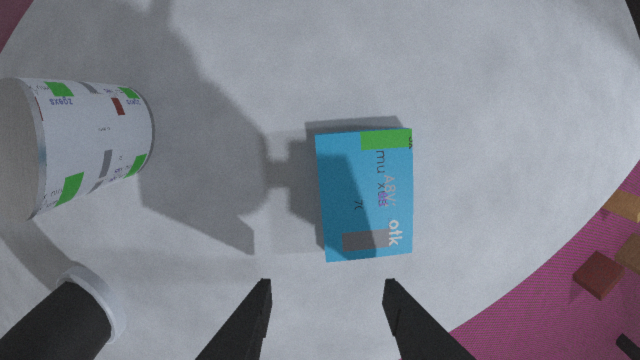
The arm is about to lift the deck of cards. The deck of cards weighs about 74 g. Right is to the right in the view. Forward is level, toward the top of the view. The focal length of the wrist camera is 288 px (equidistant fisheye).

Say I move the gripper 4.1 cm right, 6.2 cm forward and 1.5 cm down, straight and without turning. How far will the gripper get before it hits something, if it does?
All the way

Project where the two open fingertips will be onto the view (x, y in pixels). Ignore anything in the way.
(337, 191) and (445, 192)
